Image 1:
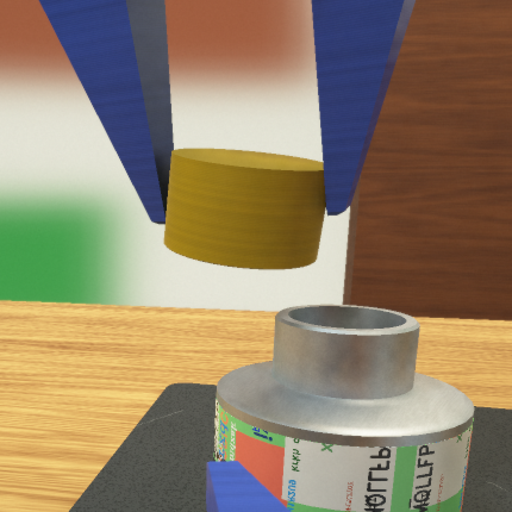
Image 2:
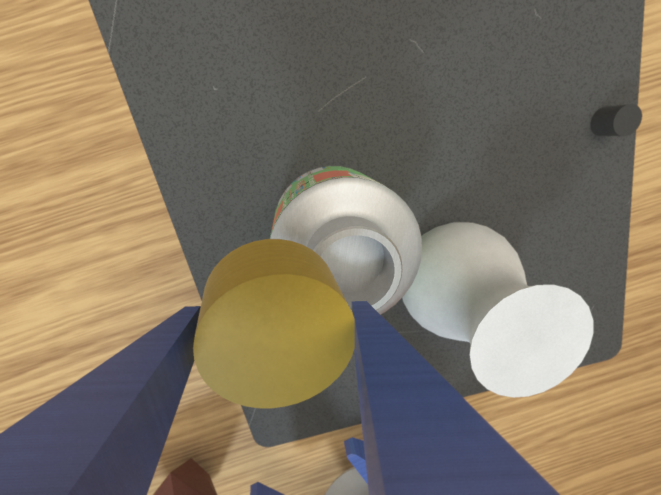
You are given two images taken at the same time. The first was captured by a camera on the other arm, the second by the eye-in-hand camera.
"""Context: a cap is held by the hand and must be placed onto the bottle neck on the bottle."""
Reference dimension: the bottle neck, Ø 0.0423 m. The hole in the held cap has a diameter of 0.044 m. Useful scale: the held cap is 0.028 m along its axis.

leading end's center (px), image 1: [239, 249]
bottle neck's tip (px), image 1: [346, 316]
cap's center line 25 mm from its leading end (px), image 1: [250, 168]
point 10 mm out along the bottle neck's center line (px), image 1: [348, 283]
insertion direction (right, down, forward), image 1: [-0.01, 0.97, 0.25]
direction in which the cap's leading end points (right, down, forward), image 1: [-0.08, 0.92, 0.37]
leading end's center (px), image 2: [272, 299]
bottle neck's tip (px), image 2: [355, 274]
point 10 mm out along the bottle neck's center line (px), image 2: [359, 283]
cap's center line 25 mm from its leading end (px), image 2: [278, 340]
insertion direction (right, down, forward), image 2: [-0.11, -0.30, 0.95]
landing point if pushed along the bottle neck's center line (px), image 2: [274, 279]
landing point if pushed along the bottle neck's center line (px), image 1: [237, 306]

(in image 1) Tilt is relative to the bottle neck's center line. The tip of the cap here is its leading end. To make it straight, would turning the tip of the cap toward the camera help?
Yes

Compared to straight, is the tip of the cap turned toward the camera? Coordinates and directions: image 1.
No

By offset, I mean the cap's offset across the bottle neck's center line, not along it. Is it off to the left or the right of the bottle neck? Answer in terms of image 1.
left

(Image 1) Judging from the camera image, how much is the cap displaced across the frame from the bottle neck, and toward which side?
33.6 mm toward the left

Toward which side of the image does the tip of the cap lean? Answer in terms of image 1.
Left

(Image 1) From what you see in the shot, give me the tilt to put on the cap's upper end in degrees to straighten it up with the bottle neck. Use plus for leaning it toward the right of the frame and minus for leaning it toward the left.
-5°

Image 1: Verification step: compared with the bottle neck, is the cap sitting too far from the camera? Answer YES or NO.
YES

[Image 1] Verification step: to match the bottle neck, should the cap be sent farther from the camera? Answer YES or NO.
NO
